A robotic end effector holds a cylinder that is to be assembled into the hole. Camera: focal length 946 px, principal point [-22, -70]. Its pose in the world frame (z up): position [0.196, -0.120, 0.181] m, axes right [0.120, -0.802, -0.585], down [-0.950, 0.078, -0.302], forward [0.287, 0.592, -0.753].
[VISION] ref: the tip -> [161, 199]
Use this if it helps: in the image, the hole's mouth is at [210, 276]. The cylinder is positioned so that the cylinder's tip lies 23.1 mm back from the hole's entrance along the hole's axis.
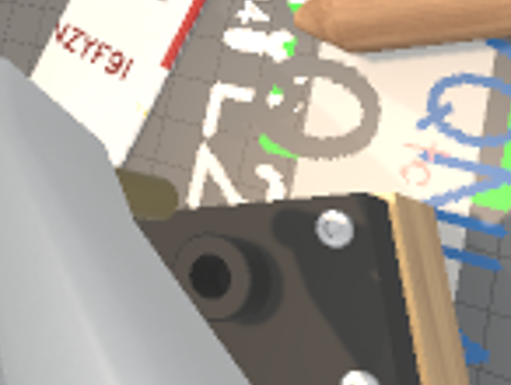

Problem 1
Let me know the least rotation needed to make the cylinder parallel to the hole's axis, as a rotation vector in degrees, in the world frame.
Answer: [0, 0, 0]
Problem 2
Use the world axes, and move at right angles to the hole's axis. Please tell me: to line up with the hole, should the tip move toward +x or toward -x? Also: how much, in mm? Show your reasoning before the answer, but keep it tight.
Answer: Move toward the bottom of the picture ≈ 10.8 mm, along [-1.00, 0.01, 0.00]
Move further from the camera ≈ 1.3 mm, along [0.01, 1.00, 0.00]
x: 10.8 × -1.0 + 1.3 × 0.01 = -10.8 mm
Final answer: -x, 10.8 mm
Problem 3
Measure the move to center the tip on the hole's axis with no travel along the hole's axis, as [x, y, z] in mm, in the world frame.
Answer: [-10.8, 1.4, 0.0]
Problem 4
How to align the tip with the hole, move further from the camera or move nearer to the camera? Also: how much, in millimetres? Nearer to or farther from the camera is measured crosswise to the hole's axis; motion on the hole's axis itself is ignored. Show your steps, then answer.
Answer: Tip at [161, 199], hole at [210, 276]
Gap along the axis ≈ 23.1 mm
Pushed straight in, it lands at [221, 211]
Its miss has a component of 7.6 px nearer to the camera
Scale that way ≈ 5.66 px/mm
Offset = 7.6 / 5.66 = 1.3 mm
Final answer: further, 1.3 mm
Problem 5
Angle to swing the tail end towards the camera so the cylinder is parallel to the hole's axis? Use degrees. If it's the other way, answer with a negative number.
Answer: 0
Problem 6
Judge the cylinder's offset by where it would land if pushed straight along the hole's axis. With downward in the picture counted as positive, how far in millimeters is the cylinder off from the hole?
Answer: -10.8 mm
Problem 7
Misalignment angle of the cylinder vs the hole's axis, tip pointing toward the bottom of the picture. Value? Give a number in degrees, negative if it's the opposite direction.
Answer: 0
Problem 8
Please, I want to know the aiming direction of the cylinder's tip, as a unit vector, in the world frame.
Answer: [0.00, 0.00, -1.00]
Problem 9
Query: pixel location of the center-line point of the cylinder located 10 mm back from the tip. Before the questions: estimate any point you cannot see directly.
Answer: [130, 193]
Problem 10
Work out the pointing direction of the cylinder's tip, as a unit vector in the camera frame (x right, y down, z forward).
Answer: [0.59, 0.30, 0.75]
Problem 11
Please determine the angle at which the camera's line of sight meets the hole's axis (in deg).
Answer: 23°
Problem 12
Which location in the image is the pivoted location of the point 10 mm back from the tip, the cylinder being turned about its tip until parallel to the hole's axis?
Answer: [130, 193]
